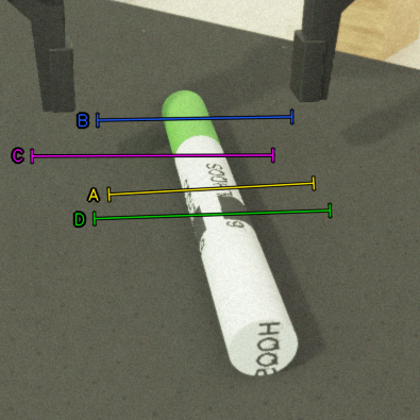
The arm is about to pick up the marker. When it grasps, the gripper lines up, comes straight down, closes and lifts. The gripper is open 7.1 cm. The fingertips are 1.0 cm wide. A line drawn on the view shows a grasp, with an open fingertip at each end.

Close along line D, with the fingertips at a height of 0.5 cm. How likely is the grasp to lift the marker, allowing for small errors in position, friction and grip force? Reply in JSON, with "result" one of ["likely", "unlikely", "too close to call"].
{"result": "likely"}
